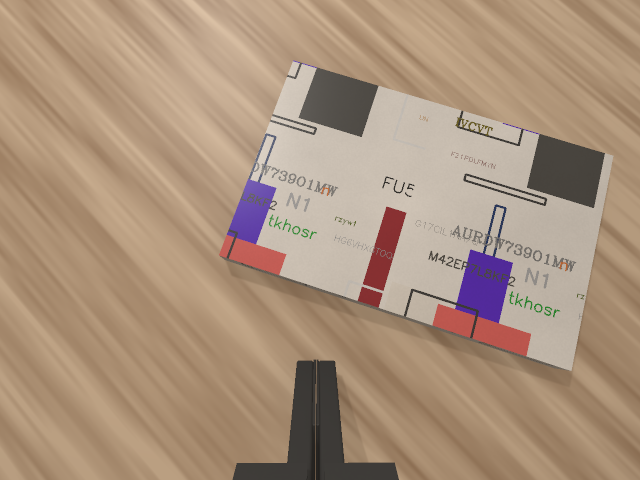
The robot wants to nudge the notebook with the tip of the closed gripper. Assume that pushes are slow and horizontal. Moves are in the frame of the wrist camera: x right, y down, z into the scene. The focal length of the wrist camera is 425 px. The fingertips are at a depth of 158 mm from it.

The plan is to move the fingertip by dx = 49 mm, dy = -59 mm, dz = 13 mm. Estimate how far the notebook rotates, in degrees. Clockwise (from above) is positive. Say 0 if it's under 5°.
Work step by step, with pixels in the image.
The push goes from [316, 386] to [438, 227].
In the image, it goes mostly up.
The center of mass is at [418, 208].
The push's line passes right of the center of mass.
Pushing up, right of the center of mass, turns it counterclockwise.
Answer: -17

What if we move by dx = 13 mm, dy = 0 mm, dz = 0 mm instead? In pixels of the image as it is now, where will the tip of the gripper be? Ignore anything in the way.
[350, 386]

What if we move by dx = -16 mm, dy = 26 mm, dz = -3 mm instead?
[270, 459]
